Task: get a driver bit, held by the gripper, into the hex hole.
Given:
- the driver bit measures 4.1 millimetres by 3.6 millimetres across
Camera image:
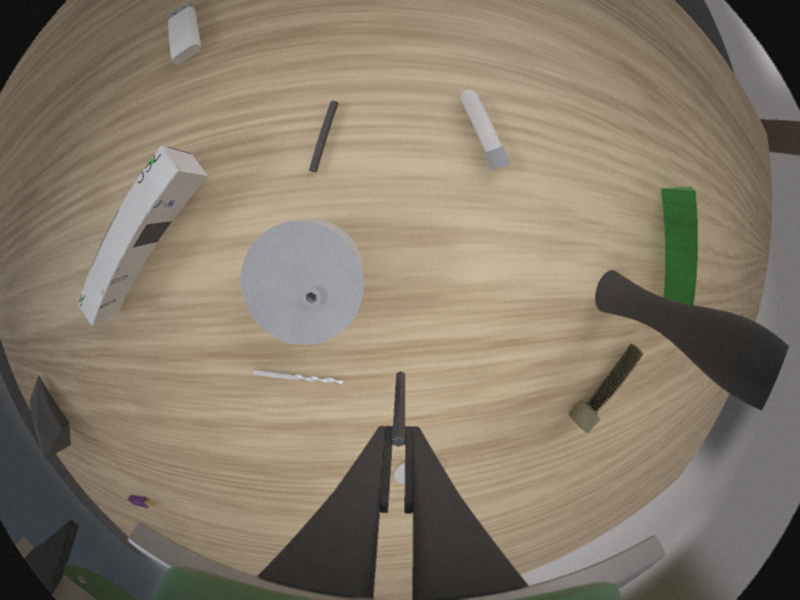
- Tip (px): [400, 375]
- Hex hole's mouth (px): [311, 297]
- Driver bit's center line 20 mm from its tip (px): [399, 408]
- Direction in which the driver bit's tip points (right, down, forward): [0.03, -0.30, 0.95]
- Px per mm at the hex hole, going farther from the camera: 2.6
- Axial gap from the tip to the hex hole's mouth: 11 mm
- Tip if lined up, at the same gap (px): [305, 307]
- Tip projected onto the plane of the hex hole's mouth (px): [397, 361]
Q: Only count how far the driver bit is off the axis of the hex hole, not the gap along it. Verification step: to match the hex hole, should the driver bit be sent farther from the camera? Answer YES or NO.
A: NO
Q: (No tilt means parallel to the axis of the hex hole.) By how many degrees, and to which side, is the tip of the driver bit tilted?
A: 8.9° to the right
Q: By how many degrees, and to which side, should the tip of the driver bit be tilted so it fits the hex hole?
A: 8.9° to the left
